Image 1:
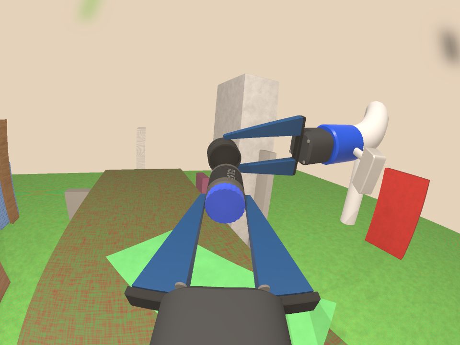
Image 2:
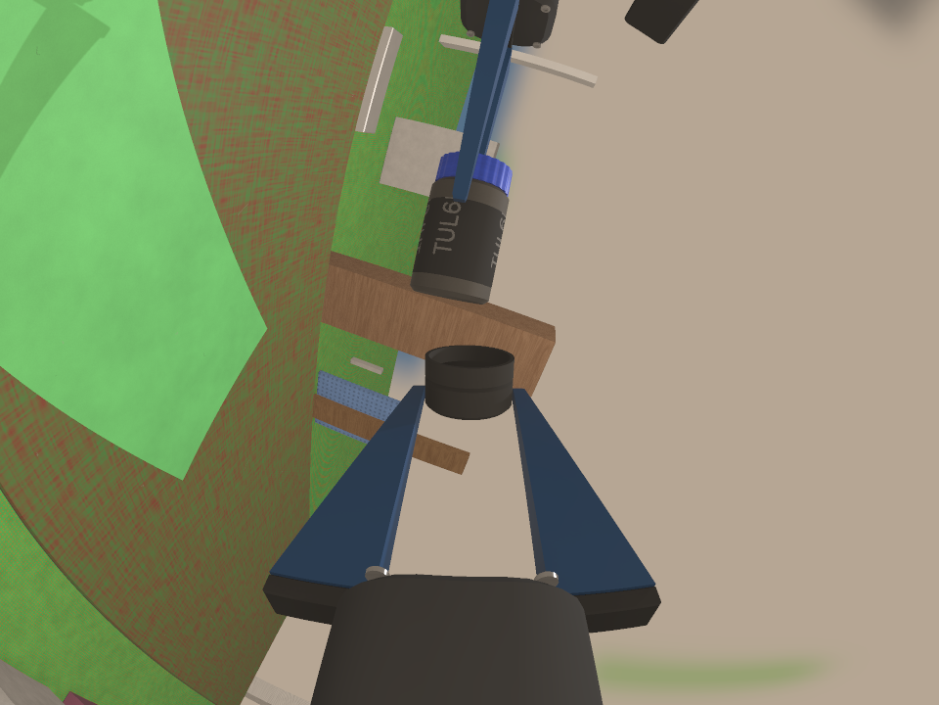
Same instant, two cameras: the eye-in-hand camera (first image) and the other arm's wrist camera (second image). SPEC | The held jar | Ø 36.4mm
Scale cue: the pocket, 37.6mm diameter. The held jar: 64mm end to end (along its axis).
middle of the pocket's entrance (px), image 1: (224, 159)
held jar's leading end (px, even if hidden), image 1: (225, 178)
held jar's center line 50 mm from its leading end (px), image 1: (225, 199)
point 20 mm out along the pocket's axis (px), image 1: (227, 167)
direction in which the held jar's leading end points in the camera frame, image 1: [-0.01, -0.36, 0.93]
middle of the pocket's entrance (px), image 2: (469, 355)
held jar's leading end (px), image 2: (448, 297)
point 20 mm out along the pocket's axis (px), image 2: (471, 312)
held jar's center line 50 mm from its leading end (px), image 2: (470, 193)
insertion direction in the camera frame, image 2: [-0.03, 0.97, 0.25]
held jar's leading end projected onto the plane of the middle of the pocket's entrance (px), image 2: (447, 353)
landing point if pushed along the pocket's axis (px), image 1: (222, 167)
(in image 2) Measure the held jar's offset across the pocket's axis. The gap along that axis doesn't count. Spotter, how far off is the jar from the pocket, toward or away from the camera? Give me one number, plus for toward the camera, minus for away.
-2.8 mm
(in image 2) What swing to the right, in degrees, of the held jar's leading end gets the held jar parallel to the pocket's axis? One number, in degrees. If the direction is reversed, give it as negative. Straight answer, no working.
10.0
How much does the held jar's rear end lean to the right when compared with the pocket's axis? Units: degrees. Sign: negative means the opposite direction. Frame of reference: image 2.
10.0
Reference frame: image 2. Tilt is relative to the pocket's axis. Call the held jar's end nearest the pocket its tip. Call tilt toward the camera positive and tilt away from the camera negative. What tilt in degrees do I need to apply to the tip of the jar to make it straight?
-9.4°
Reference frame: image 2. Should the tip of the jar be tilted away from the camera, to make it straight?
Yes
